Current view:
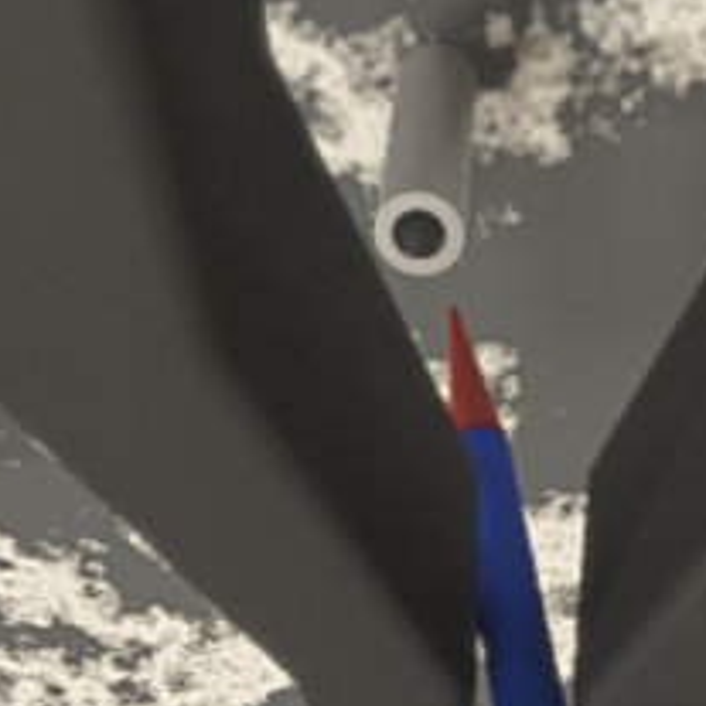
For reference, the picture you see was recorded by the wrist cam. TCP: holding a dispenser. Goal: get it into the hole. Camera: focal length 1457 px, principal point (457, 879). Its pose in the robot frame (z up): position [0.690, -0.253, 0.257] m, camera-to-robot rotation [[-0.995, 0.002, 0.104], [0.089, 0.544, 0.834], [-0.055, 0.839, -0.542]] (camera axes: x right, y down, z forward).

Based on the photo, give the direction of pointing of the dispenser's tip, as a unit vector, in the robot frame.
[0.16, 0.15, -0.98]

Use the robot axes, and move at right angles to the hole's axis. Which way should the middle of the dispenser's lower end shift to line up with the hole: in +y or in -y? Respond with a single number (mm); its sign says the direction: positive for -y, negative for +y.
0.6

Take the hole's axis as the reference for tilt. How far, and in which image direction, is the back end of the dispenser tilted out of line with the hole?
7.5° to the right

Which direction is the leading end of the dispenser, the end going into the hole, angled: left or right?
left

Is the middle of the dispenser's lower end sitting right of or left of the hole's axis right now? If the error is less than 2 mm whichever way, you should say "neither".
Right

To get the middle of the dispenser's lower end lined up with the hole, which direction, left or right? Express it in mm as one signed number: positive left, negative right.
4.4

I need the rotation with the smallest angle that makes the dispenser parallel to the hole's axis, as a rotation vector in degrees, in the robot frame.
[-9, 9, 0]

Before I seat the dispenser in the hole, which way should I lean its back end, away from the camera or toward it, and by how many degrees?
Away from the camera, by 10.3 degrees.

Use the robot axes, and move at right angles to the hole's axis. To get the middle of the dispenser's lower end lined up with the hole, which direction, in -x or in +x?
+x

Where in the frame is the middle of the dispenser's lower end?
(453, 311)

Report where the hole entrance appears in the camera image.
(419, 234)

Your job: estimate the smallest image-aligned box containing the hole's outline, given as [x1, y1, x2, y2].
[391, 208, 447, 259]

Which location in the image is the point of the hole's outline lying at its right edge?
(446, 238)

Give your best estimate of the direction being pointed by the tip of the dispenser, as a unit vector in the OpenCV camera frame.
[-0.09, -0.74, 0.67]

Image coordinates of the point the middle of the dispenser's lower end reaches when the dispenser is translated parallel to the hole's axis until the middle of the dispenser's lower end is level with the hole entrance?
(459, 237)

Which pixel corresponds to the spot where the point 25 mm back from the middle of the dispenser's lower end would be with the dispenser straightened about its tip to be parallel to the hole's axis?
(438, 477)
